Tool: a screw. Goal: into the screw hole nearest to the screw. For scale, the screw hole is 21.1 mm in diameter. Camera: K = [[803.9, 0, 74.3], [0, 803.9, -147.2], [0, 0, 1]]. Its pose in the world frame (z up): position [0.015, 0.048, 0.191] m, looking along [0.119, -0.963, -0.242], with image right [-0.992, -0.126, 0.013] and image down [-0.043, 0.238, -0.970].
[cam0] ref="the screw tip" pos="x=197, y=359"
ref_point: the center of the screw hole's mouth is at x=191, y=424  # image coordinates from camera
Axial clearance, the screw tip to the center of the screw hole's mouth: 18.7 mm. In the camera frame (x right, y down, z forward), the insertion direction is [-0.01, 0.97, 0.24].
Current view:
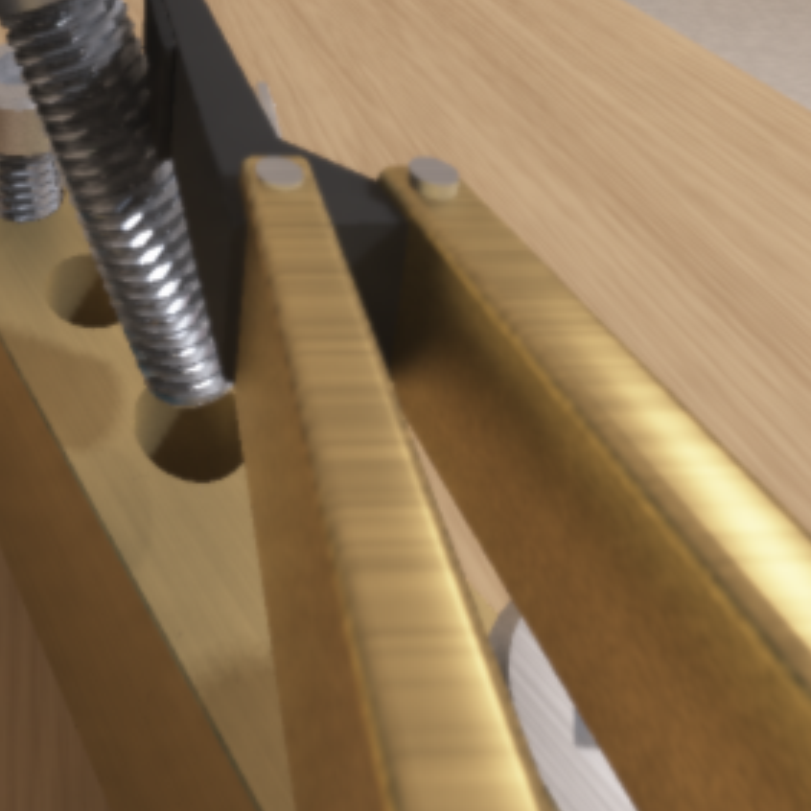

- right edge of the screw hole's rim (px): x=251, y=435
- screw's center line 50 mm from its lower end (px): x=96, y=98
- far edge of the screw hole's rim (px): x=194, y=374
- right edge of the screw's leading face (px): x=249, y=351
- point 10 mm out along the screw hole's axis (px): x=194, y=378
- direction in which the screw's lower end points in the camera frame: [0.35, 0.93, 0.16]
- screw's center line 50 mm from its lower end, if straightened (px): x=213, y=92
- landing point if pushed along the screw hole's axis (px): x=192, y=446
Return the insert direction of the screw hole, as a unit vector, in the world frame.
[0.00, 0.00, -1.00]
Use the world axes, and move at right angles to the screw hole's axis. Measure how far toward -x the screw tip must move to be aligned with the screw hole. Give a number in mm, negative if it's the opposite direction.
0.0
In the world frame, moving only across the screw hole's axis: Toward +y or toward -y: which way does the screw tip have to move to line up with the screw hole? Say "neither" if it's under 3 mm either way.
-y
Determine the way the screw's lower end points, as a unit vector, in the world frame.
[-0.36, 0.03, -0.93]
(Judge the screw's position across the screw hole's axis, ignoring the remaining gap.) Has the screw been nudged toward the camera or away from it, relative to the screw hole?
Toward it
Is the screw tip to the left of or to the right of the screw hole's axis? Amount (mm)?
right, 0.3 mm
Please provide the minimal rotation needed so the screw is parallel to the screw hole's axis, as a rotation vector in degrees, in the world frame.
[-2, -21, 0]
